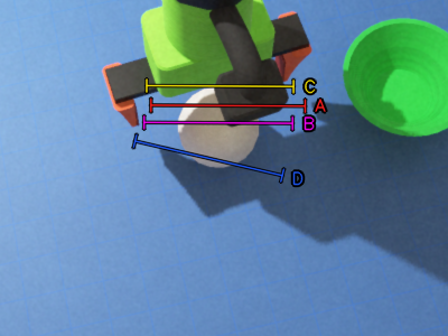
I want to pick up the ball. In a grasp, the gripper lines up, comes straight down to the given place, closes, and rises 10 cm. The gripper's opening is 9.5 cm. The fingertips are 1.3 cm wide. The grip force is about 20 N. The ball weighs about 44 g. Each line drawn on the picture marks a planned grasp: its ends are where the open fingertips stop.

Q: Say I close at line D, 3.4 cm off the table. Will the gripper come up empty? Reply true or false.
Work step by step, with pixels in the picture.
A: Open fingertips: [135, 141] and [282, 175]
Way in: clear.
The fingers overlap it by 1.0 cm from their tips.
They meet a corner or a slope.
That's too steep for friction to hold.
Answer: true
